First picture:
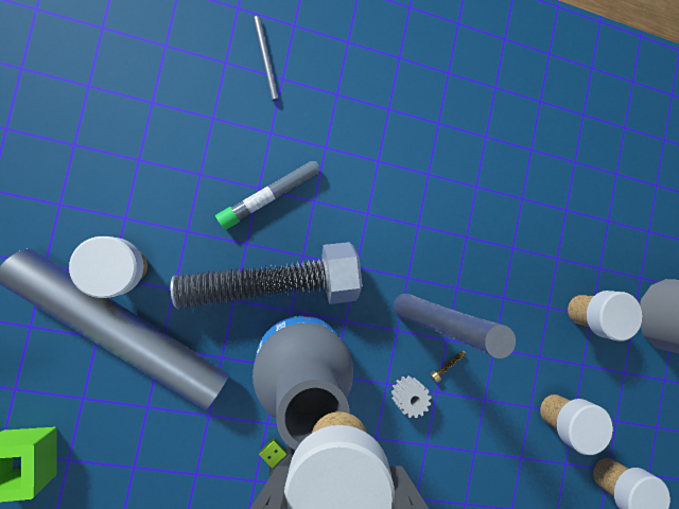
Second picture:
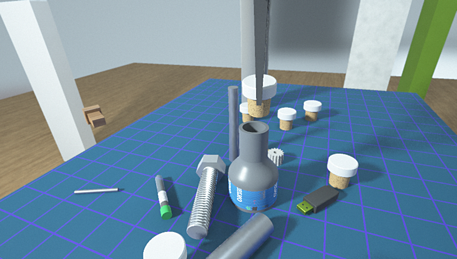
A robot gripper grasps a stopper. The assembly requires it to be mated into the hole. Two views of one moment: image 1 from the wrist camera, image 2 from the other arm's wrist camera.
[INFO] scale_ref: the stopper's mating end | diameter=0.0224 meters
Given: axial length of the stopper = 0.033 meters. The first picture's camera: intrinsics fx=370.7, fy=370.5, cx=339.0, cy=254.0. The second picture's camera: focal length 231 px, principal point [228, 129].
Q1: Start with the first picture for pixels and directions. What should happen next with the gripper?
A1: Tilt the stopper's rear end 9° right, pivoting on its leading end. Move the stopper 7.0 mm left and 5.9 mm to the near side. Then slide it straight in.
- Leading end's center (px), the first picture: [339, 440]
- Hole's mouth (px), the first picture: [313, 416]
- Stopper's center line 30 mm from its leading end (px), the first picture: [339, 492]
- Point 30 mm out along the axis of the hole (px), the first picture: [322, 455]
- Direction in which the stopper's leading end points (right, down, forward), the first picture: [0.00, 0.00, 1.00]
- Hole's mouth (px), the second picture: [253, 127]
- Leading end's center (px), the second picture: [258, 111]
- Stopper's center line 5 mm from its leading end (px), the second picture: [258, 107]
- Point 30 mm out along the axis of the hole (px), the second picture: [254, 98]
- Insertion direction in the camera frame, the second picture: [0.04, 0.89, 0.45]
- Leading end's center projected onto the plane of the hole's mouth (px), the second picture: [258, 123]
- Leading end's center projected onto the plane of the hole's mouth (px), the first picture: [334, 424]

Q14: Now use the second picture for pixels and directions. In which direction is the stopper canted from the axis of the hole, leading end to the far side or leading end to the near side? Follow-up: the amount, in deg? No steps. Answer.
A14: Far side, 9°

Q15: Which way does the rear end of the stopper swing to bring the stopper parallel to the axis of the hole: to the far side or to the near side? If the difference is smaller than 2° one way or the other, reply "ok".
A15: Far side
